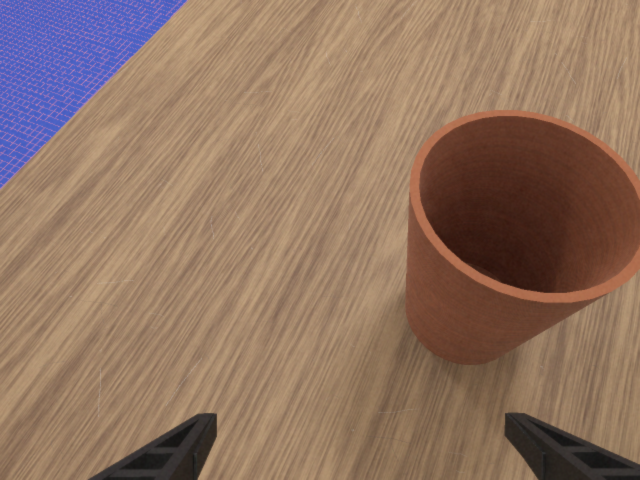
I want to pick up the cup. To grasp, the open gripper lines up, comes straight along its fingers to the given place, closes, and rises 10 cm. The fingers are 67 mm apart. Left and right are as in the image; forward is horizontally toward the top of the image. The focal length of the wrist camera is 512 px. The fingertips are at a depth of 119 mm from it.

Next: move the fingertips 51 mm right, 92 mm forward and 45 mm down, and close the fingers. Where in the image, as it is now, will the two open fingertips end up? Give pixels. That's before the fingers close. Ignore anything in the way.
(386, 212) and (552, 212)

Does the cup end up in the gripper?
Yes
